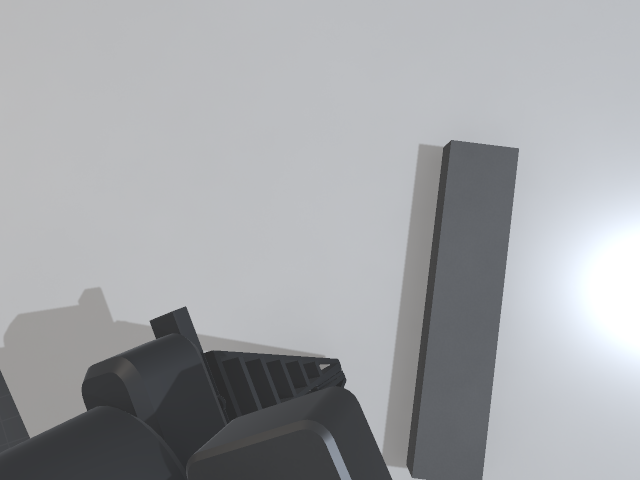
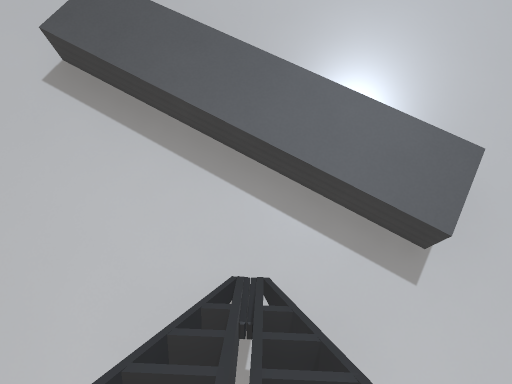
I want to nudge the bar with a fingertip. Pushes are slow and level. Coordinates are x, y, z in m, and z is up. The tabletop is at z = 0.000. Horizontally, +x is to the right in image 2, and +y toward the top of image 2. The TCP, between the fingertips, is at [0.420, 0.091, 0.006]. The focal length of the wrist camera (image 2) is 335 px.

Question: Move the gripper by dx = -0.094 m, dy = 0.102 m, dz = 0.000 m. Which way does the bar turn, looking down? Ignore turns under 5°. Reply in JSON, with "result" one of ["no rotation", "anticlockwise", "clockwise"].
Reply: {"result": "no rotation"}

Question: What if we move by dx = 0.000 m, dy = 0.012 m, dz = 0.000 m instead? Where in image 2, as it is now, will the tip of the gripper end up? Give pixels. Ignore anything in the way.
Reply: [250, 239]

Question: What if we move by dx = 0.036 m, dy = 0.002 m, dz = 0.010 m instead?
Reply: [394, 271]
